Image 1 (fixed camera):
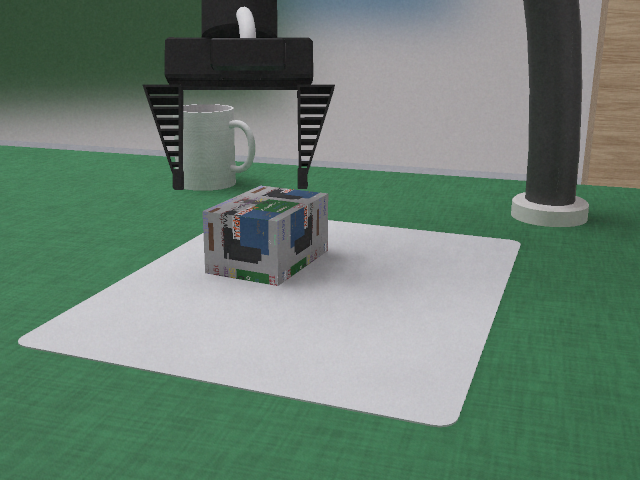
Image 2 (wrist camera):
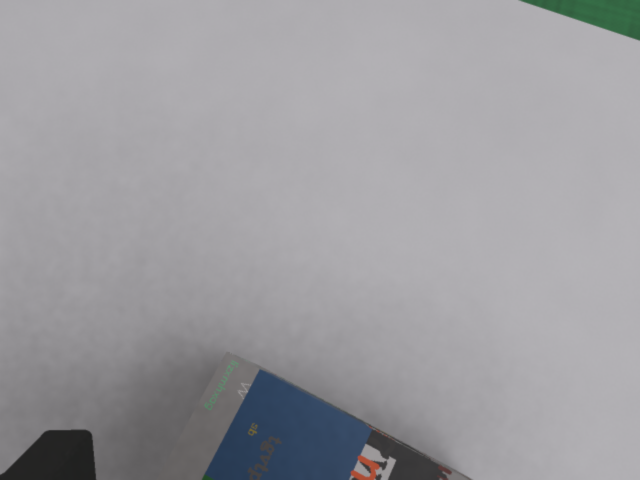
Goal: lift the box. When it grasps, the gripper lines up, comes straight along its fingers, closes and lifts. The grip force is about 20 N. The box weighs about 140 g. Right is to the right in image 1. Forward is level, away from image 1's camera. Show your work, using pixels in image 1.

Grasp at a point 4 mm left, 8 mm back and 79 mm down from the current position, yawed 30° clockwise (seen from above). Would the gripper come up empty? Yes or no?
Open fingertips: (191, 264) and (285, 282)
Their height above the table: 8 mm
Way in: clear.
The fingers overlap it by 61 mm from their tips.
Width at the pads: 78 mm
Once gripped, the pads press on it head-on.
Weight: about 140 g
Center of mass: (268, 232)
The pads can hold that.
Answer: No
